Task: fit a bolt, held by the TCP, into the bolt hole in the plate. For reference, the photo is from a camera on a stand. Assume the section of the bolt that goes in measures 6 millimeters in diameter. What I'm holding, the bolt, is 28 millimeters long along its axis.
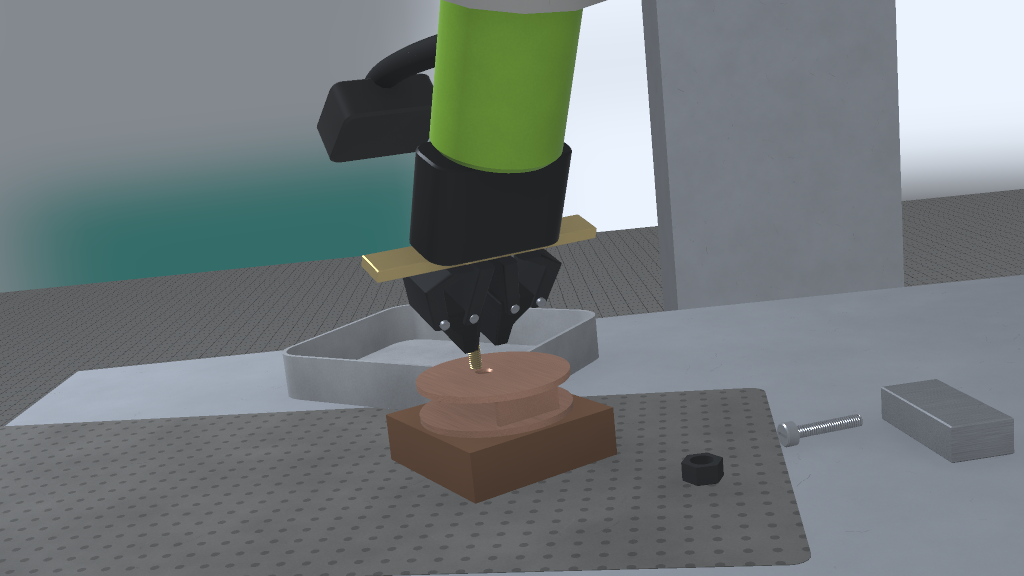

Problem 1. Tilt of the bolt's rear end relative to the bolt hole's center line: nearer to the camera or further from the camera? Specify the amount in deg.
1 deg further
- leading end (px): (476, 367)
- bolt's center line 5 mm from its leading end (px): (475, 357)
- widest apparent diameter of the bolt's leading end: 12 px
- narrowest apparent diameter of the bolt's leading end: 3 px
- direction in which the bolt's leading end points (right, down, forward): [0.09, 0.98, 0.18]
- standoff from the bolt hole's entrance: 1.9 mm
